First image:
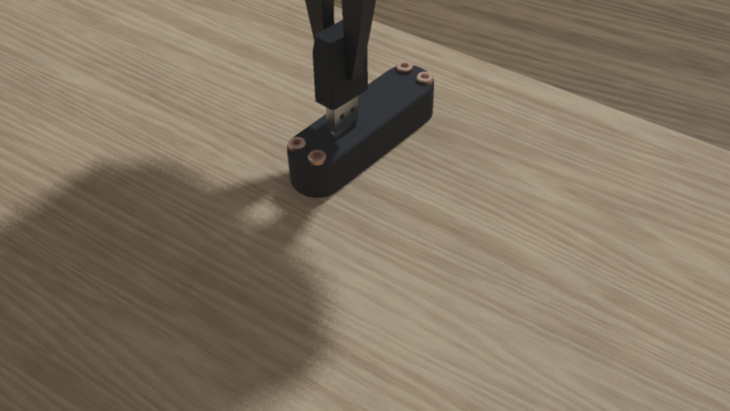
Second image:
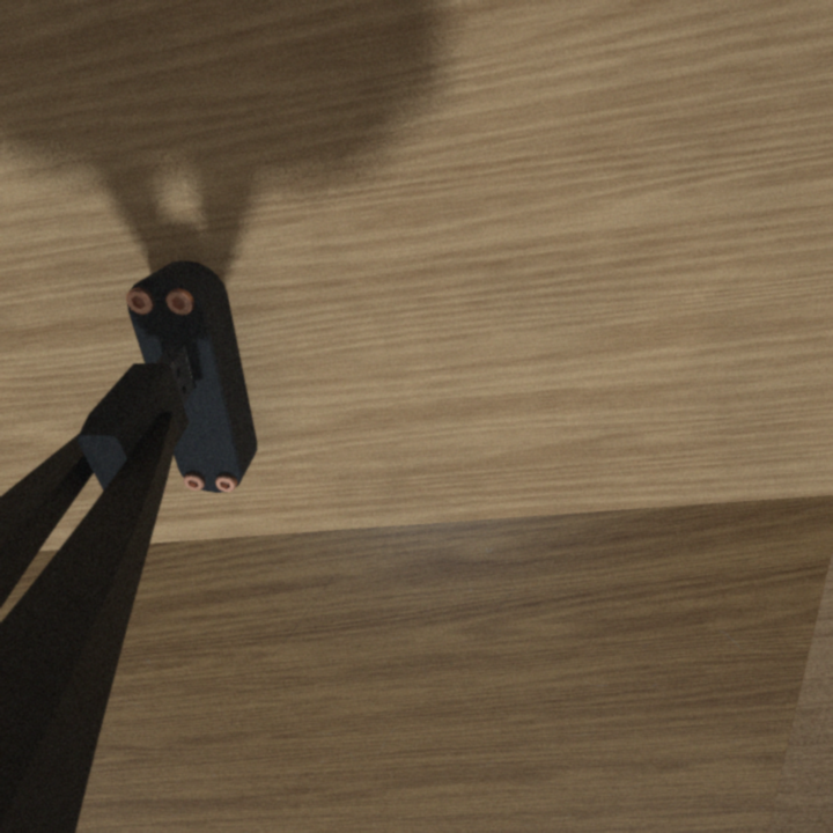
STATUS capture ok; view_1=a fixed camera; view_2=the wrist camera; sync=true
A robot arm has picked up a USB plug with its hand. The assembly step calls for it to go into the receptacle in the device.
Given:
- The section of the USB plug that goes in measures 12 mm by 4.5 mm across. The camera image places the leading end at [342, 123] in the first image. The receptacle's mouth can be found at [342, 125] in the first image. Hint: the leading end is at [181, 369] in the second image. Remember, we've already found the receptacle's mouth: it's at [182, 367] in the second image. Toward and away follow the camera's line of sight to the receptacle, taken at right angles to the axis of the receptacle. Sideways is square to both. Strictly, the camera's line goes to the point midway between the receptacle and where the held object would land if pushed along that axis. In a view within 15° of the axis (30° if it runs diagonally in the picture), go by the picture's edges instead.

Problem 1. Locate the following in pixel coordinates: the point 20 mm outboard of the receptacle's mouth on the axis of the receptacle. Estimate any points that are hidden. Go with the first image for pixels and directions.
[340, 80]
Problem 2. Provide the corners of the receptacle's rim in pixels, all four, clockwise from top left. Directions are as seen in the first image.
[325, 131], [349, 113], [360, 119], [335, 137]
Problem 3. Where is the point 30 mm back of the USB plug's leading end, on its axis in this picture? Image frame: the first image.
[340, 50]
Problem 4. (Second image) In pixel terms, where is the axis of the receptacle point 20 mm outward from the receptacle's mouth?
[142, 407]
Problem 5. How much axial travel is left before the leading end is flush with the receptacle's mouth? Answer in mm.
1 mm
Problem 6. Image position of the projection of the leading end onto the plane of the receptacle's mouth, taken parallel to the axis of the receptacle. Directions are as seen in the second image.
[182, 367]
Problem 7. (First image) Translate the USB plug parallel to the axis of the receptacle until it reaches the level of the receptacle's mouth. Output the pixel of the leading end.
[342, 125]
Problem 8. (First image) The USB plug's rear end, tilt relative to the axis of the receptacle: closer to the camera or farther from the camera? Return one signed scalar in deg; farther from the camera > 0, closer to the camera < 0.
5
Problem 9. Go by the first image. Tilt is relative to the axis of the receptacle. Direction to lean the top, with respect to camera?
Toward the camera.
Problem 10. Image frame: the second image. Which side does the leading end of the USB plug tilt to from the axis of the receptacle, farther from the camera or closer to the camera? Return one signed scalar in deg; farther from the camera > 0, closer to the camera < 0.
0
